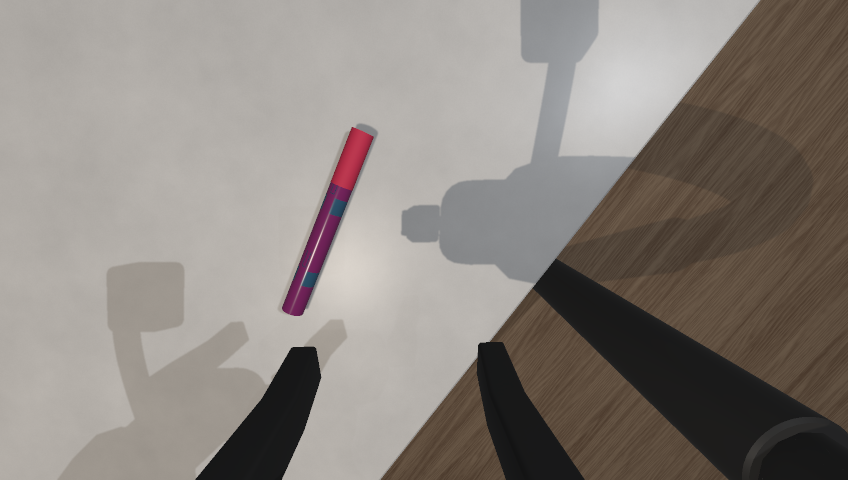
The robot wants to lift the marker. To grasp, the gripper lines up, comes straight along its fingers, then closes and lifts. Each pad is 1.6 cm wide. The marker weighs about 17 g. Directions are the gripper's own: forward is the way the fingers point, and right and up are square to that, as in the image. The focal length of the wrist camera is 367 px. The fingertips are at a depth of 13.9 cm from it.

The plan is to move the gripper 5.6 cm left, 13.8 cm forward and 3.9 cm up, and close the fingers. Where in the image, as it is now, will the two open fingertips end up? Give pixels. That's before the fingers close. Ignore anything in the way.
[277, 174] and [366, 172]

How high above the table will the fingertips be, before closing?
1.7 cm

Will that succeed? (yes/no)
no
